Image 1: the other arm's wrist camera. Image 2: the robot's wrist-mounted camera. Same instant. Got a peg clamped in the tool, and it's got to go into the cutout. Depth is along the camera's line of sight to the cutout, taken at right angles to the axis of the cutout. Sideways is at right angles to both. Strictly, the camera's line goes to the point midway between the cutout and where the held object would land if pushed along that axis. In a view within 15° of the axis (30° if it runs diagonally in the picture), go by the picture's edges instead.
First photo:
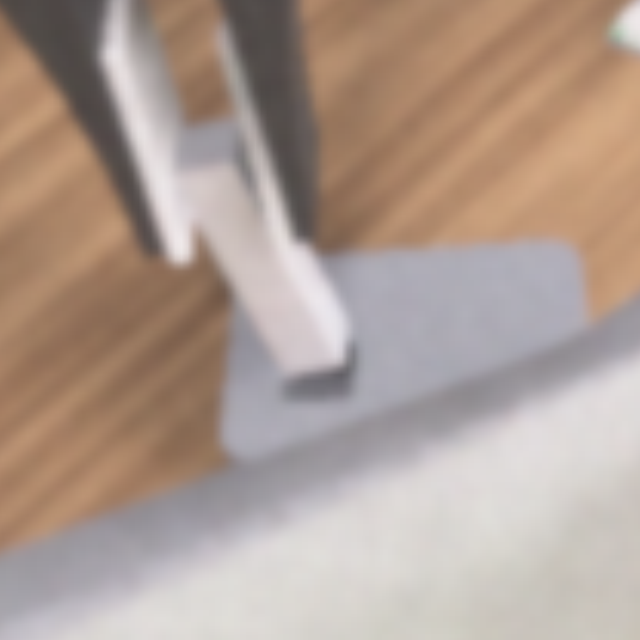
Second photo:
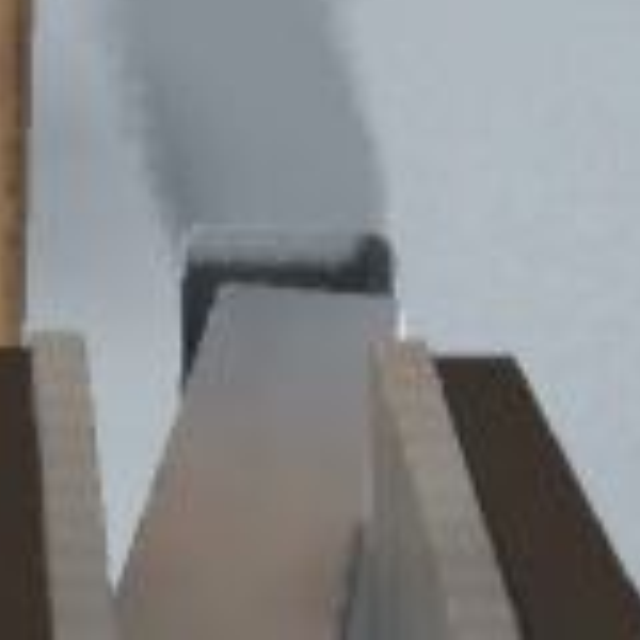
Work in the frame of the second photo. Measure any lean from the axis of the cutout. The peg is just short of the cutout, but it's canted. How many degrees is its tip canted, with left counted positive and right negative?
-9°
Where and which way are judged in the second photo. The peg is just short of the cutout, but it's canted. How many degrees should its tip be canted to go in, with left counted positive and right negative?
+9°
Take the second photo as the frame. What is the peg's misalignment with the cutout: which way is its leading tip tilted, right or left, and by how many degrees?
Right, 9 degrees
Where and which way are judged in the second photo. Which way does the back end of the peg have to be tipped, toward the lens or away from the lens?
Away from the lens
